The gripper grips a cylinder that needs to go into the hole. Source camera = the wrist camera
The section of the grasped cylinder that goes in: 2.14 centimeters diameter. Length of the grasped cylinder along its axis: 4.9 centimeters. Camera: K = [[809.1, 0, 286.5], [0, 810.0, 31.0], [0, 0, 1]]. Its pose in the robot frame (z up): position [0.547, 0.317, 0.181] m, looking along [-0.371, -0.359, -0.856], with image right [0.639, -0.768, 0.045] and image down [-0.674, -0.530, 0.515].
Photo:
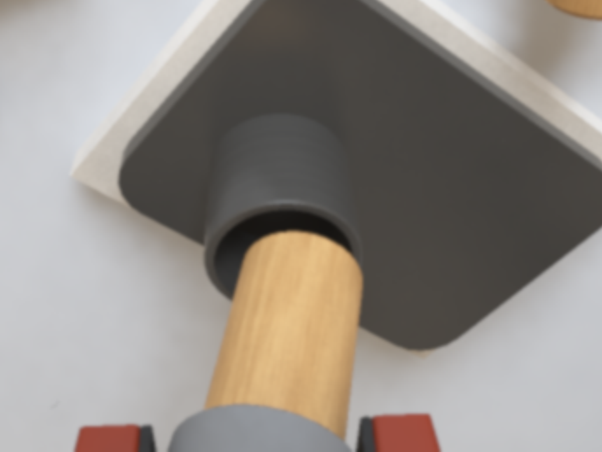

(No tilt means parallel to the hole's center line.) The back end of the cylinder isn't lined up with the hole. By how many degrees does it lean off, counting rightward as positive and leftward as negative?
-12°
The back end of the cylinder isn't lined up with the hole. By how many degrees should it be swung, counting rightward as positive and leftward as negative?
+12°
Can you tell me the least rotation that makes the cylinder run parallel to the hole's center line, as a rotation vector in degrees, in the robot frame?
[9, 8, 0]
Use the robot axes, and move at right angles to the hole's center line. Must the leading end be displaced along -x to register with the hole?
yes
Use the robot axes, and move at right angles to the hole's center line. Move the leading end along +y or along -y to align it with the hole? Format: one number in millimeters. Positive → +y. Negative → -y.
0.8
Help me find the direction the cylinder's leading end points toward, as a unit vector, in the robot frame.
[0.14, -0.15, -0.98]
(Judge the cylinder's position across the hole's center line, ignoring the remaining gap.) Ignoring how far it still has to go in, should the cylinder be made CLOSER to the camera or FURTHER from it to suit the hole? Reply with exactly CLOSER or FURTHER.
FURTHER
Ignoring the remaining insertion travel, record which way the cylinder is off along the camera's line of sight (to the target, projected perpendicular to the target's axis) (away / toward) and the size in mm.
Toward, 2.8 mm
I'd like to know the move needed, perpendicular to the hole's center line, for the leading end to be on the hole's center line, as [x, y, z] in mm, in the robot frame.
[-4.5, 0.8, 0.0]
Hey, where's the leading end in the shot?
(303, 267)
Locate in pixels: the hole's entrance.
(283, 261)
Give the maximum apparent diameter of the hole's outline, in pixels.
139 px
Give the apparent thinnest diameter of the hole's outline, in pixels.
99 px
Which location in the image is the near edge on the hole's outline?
(279, 209)
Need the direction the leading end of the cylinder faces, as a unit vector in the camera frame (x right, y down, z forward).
[0.16, -0.52, 0.84]
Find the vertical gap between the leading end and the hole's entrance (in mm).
4.5 mm
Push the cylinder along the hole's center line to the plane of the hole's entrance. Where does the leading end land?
(302, 249)
